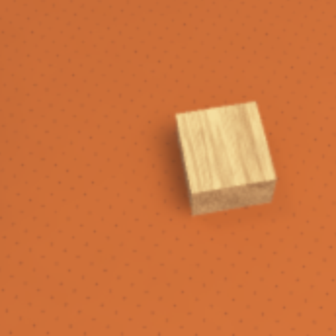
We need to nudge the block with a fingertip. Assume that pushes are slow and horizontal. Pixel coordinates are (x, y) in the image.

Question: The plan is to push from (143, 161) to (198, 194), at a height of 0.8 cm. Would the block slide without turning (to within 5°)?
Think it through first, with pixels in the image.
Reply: In the image, it goes mostly right.
The center of mass is at (224, 158). Projected to the push's height, it's at (223, 164).
The push's line passes below the center of mass.
Pushing right, below the center of mass, turns it counterclockwise.
Answer: No
